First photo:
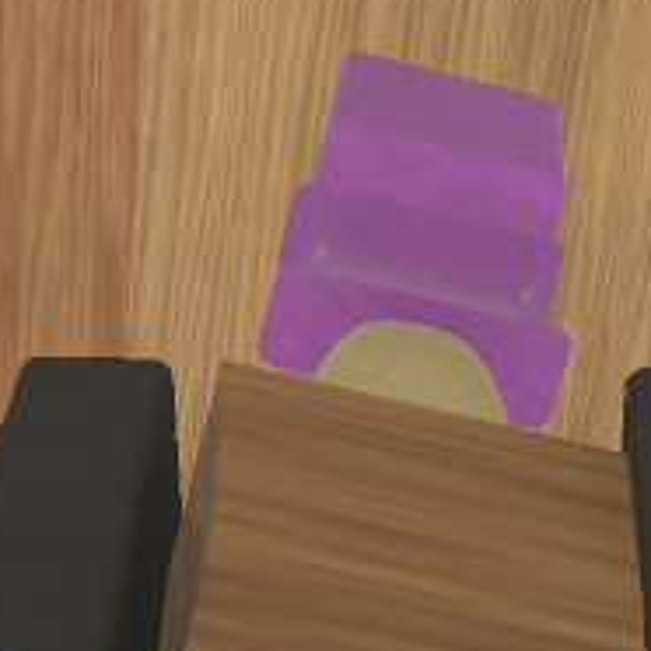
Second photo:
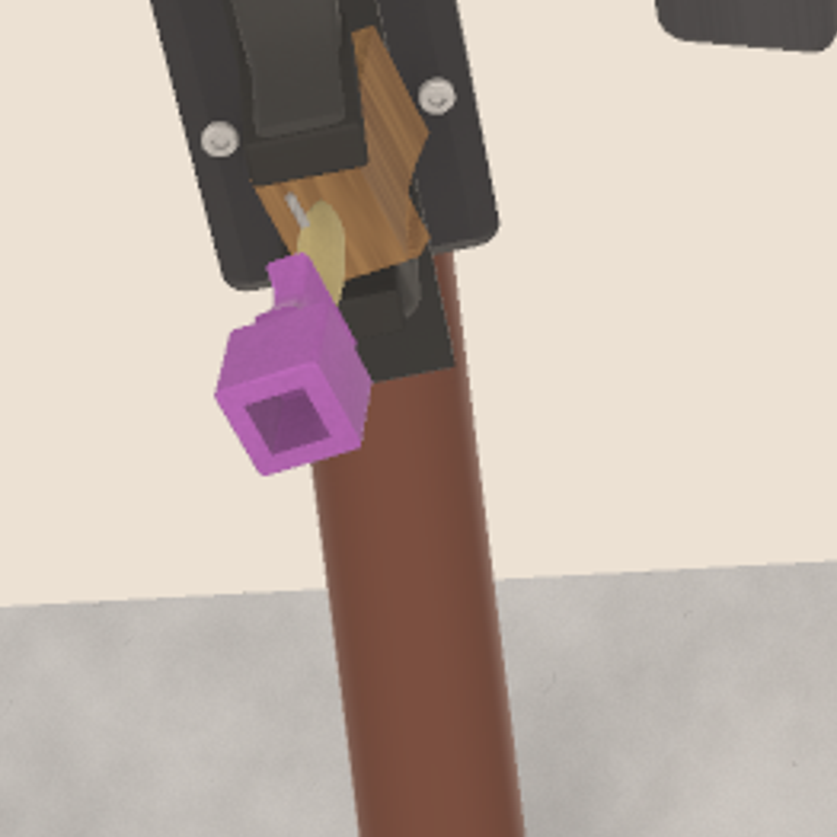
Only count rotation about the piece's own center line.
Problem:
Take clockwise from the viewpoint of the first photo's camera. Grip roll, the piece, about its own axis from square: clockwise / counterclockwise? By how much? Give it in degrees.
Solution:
14° clockwise

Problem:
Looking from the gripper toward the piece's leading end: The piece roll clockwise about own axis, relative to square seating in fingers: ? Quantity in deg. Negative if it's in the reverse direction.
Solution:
14

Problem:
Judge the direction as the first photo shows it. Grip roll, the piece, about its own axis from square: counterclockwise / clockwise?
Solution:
Clockwise
